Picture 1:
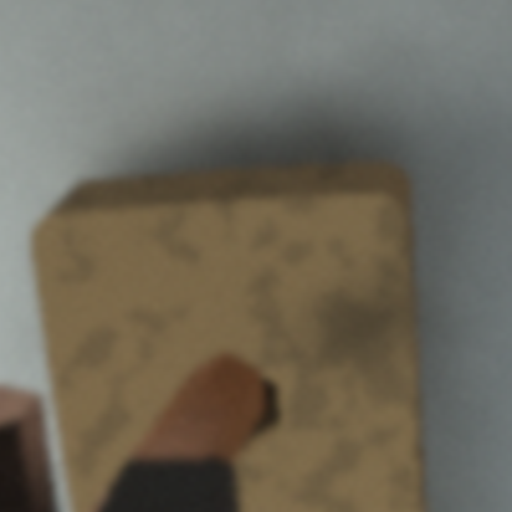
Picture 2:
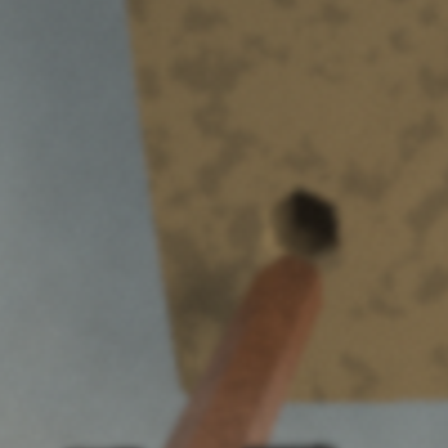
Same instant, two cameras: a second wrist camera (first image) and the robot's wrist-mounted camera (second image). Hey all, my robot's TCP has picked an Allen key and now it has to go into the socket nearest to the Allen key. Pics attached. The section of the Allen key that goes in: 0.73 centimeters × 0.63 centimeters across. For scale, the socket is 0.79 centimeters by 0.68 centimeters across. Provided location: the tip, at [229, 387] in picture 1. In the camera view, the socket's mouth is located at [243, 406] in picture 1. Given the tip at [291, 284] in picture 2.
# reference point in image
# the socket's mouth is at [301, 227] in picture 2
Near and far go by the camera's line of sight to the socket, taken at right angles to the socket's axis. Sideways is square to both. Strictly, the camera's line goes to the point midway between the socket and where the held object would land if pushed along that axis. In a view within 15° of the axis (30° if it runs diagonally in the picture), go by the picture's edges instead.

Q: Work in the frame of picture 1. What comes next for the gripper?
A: Swing the Allen key's back end 5° right, pivoting on its tip. Move the Allen key 1.8 mm right and 3.8 mm away from the camera. Then guide it straight in.
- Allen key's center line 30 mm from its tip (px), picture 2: [225, 427]
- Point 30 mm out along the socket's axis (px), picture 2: [207, 340]
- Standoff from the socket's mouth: 5.7 mm
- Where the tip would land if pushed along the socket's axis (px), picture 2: [306, 265]
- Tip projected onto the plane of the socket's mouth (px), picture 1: [238, 364]
